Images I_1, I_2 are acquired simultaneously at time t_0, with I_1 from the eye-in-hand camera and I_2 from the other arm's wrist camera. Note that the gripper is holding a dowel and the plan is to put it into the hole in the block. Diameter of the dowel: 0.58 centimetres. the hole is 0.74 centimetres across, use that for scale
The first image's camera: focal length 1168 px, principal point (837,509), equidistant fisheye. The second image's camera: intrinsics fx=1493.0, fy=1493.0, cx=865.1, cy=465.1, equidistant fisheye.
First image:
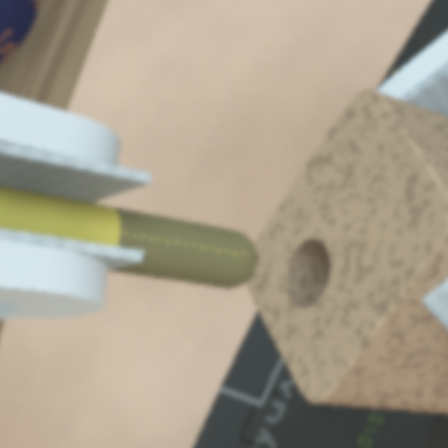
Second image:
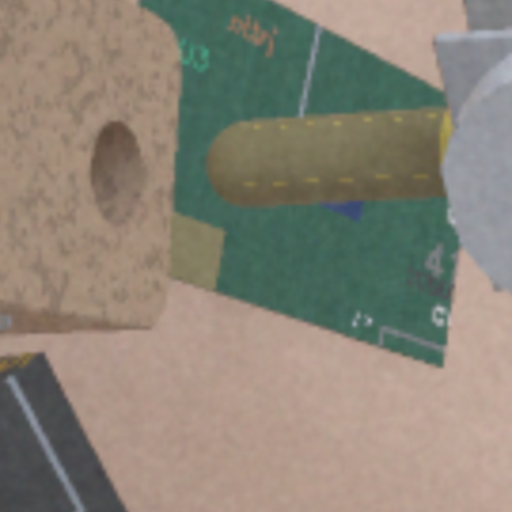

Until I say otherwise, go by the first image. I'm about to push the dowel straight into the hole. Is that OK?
Yes. It's lined up and straight, so slide it straight in.

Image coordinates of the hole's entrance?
(307,273)

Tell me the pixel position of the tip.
(251,263)

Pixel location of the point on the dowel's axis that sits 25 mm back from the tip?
(35,226)

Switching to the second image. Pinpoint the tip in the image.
(211,166)

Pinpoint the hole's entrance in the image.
(118,173)

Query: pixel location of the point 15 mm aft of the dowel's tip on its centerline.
(416,153)

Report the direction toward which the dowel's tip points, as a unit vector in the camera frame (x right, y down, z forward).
[-1.00, 0.00, 0.04]

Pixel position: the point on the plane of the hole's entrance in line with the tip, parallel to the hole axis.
(118,173)

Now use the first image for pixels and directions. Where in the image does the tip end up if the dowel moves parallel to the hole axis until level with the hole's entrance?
(307,273)
